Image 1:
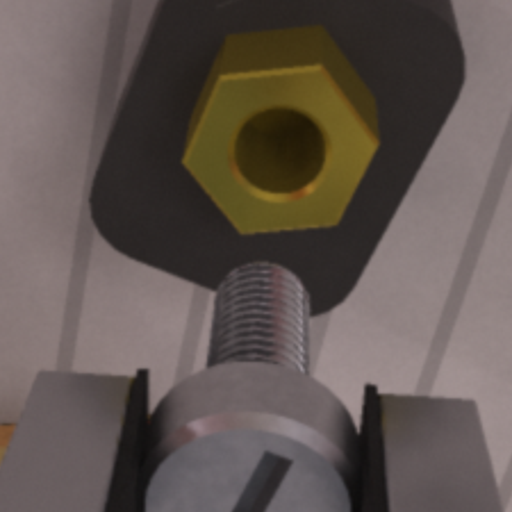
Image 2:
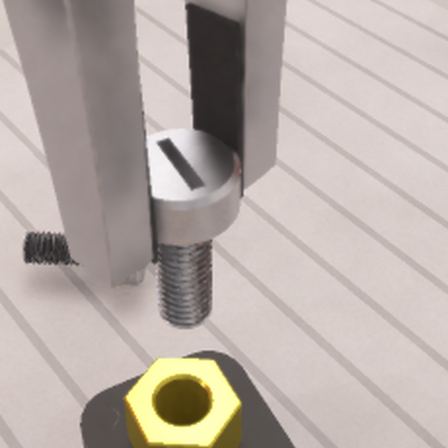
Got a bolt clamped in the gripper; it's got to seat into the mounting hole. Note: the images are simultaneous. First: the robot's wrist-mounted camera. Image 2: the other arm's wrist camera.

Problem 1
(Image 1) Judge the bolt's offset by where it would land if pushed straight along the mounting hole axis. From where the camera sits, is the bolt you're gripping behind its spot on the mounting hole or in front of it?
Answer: Behind

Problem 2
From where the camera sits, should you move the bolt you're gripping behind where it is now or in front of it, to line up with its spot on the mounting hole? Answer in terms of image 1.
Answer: In front

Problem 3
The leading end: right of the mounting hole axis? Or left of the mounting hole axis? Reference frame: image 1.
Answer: left
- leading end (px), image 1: (262, 302)
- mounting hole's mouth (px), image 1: (279, 154)
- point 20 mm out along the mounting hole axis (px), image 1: (274, 251)
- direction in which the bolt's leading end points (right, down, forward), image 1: [0.05, -0.57, 0.82]
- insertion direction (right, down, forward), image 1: [0.05, -0.57, 0.82]
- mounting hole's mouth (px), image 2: (182, 399)
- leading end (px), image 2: (185, 308)
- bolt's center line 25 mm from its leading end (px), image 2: (180, 179)
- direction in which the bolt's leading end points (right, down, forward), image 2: [0.04, 0.78, 0.62]
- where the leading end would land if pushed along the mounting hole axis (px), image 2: (189, 410)
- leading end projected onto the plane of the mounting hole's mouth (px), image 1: (270, 174)
